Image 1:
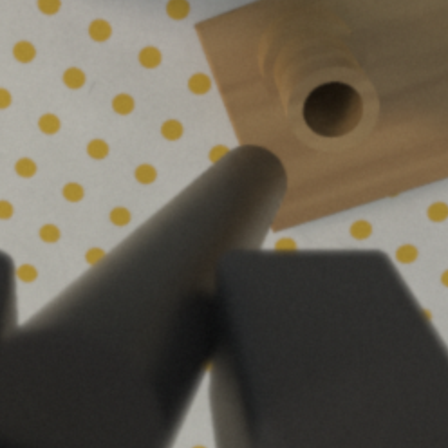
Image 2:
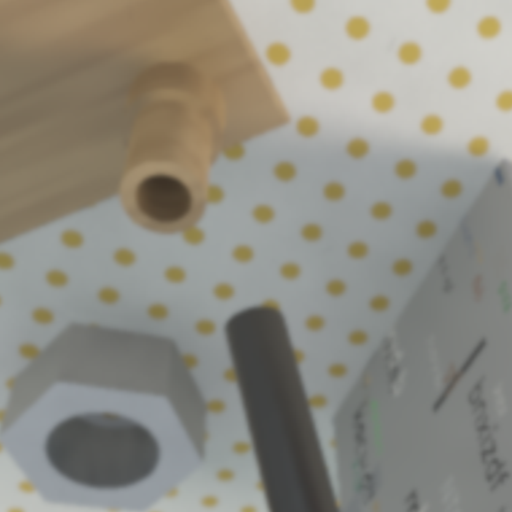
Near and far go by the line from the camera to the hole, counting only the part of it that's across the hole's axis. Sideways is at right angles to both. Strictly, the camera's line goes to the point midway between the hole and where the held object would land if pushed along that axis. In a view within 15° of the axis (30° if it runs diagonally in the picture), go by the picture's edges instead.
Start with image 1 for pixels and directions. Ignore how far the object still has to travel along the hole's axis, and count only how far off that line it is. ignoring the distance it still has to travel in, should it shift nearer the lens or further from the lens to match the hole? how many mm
further from the lens, 7 mm
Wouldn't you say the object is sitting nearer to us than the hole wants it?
Yes
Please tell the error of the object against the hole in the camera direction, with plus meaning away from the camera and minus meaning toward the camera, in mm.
-7 mm
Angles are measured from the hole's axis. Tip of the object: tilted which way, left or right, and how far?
5° to the right
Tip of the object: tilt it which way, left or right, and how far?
5° to the left
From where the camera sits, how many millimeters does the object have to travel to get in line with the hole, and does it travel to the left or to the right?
13 mm, to the right
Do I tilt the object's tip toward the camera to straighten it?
Yes.
